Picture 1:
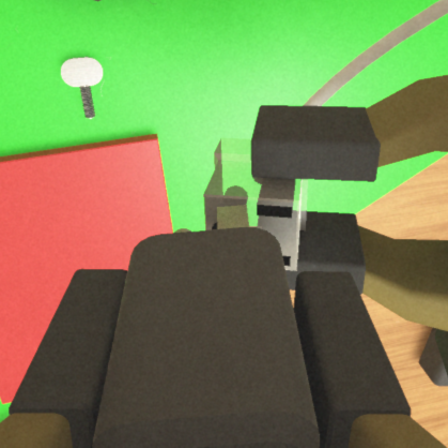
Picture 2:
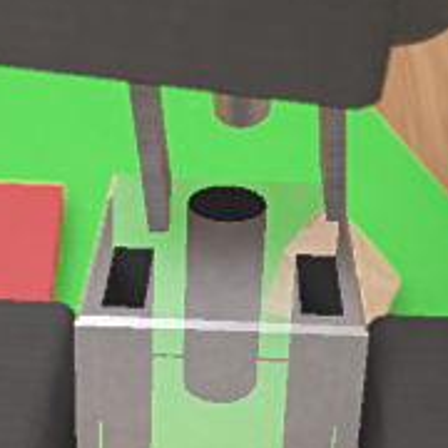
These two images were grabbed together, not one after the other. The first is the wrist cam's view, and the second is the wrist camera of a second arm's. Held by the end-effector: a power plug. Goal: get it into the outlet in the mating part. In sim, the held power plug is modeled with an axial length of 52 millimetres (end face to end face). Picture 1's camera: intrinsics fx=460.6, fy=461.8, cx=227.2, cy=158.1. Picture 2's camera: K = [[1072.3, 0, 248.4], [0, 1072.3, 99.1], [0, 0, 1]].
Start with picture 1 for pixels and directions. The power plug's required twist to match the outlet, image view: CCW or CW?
CW

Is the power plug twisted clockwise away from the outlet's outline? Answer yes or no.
No

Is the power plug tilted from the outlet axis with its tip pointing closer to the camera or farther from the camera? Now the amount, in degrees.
closer, 2°

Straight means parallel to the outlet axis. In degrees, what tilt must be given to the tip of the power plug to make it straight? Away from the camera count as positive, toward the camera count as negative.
+2°
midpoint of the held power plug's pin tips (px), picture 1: x=210, y=233
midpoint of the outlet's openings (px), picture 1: x=250, y=234
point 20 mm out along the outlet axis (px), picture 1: x=235, y=296
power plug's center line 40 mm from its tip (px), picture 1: x=212, y=413
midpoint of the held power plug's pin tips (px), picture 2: x=244, y=159
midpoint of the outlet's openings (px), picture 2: x=225, y=241
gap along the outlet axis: 2 mm
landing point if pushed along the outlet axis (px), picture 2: x=243, y=188
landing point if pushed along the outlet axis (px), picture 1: x=212, y=226

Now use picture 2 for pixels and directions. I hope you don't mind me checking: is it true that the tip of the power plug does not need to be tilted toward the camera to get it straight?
No
